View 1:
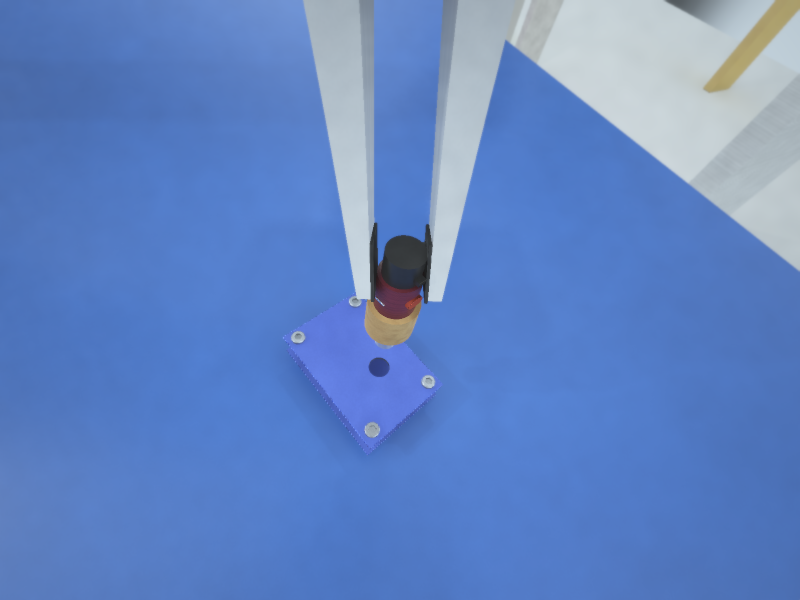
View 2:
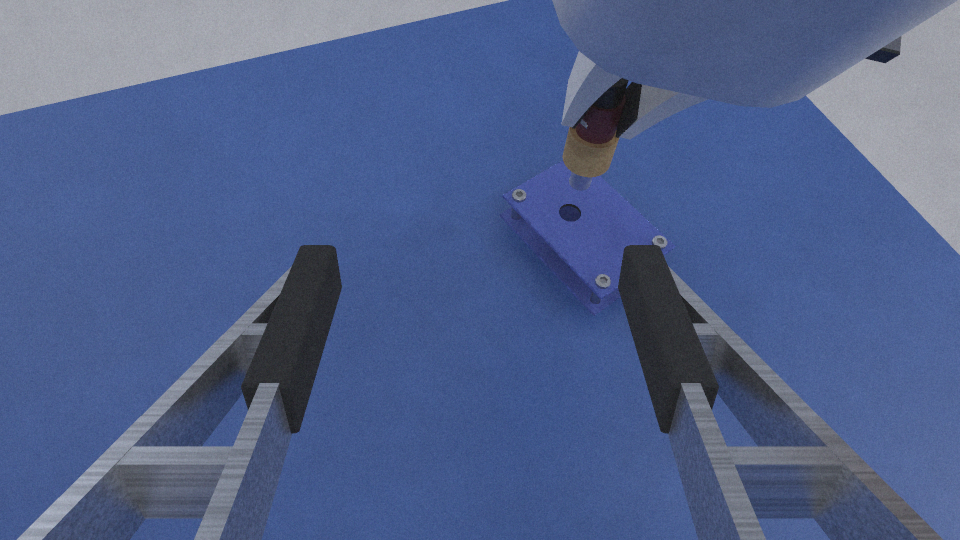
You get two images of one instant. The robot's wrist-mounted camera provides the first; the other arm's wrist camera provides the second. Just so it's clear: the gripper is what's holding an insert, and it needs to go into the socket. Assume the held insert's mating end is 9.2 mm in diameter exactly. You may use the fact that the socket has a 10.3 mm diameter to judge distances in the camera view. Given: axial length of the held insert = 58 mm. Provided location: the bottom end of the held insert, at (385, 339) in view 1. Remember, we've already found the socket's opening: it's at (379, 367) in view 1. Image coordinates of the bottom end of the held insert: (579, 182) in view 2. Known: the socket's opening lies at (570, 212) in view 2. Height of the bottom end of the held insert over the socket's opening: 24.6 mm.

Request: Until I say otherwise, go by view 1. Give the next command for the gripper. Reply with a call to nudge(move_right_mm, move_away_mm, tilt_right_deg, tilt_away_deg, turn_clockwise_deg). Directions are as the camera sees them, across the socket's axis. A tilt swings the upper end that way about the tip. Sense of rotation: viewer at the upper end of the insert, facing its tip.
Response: nudge(0.4, -2.6, 0, 1, 0)
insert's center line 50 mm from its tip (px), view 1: (402, 269)
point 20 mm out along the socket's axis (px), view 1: (383, 349)
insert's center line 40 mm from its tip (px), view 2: (599, 113)
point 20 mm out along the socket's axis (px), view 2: (578, 185)
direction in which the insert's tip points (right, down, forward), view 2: [-0.05, 0.53, 0.84]
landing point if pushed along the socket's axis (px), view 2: (569, 217)
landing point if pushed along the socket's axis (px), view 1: (379, 362)
